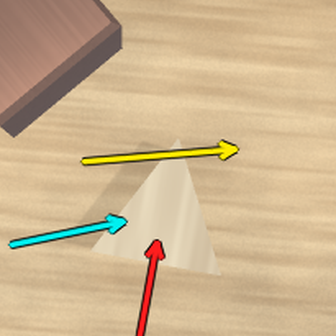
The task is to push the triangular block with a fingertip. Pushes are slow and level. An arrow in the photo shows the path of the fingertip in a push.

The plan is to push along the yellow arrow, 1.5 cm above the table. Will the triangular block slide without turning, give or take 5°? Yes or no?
No
